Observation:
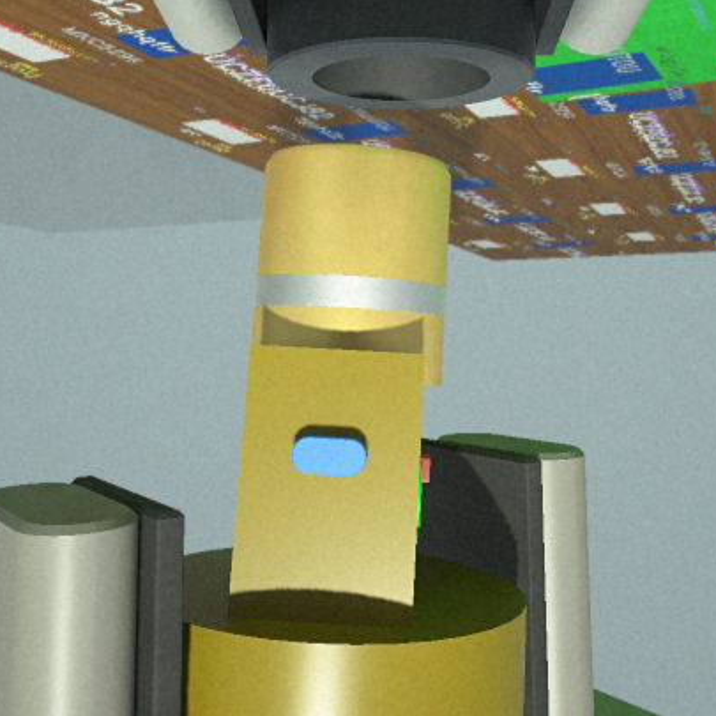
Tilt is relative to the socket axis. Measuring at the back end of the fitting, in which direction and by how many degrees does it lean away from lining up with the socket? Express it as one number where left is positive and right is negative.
+3°

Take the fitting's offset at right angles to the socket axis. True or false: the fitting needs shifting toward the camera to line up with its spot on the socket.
False

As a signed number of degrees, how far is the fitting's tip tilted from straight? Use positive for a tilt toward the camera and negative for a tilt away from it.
-2°

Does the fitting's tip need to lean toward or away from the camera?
It needs to lean toward the camera.

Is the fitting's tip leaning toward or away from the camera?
It's leaning away from the camera.

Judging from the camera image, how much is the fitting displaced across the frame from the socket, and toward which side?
5 mm toward the left

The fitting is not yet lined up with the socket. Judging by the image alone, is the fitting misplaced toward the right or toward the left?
Toward the left
